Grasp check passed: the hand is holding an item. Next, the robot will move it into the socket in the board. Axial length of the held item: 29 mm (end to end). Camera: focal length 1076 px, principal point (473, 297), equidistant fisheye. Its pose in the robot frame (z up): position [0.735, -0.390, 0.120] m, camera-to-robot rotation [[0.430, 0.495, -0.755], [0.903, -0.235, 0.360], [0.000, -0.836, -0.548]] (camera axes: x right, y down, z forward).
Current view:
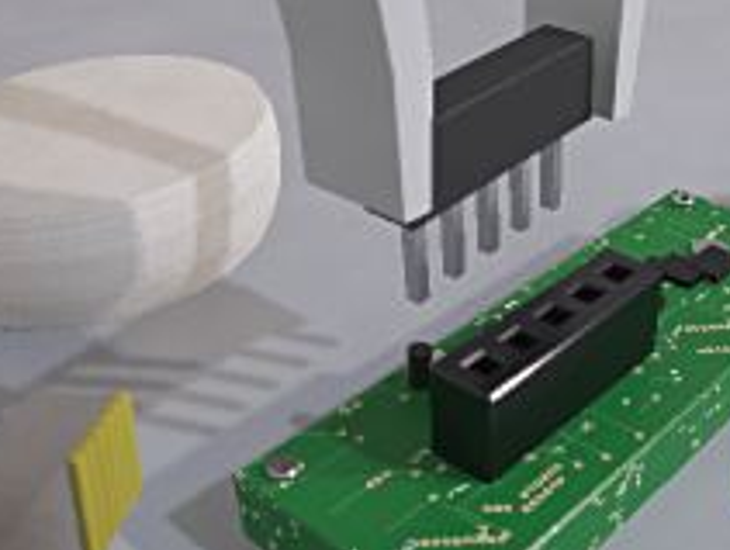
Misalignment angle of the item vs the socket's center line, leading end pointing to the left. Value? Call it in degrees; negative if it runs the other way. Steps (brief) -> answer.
Leading end at (488, 249)
20 mm back along its center line: (485, 132)
If it were straight, that would be at (489, 129)
The difference has a component of 4.3 px to the left
At about 7.0 px/mm, that's 4.3 / 7.0 = 0.6 mm
Its top leans asin(0.6 / 20) = 2° that way, so its leading end points to the right
So: -2
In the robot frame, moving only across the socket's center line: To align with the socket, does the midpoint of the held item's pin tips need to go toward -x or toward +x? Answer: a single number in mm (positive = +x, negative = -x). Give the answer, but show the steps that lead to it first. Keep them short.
Move to the right ≈ 10.2 mm, along [0.48, 0.88, 0.00]
Move further from the camera ≈ -7.4 mm, along [-0.88, 0.48, 0.00]
x: 10.2 × 0.48 + -7.4 × -0.88 = 11.4 mm
So: 11.4
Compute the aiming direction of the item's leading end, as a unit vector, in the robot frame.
[-0.03, 0.05, -1.00]
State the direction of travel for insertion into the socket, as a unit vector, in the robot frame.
[0.00, 0.00, -1.00]
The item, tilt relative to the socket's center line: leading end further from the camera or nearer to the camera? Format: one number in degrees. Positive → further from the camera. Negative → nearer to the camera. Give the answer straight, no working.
3
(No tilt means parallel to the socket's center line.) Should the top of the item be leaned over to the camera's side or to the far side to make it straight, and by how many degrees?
To the far side, 3 degrees.
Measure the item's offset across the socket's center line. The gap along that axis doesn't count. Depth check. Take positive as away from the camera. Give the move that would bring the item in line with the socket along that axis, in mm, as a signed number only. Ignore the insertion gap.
-7.4
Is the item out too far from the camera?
Yes
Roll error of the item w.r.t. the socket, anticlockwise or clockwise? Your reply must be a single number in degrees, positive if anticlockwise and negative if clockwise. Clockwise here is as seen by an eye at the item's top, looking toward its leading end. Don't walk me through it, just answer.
1
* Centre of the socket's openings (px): (554, 314)
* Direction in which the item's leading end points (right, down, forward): [0.03, 0.81, 0.58]
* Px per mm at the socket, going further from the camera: 3.7
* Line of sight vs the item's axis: 57 deg
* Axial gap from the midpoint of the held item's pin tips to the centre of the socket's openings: 6.6 mm
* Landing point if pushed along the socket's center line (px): (488, 285)
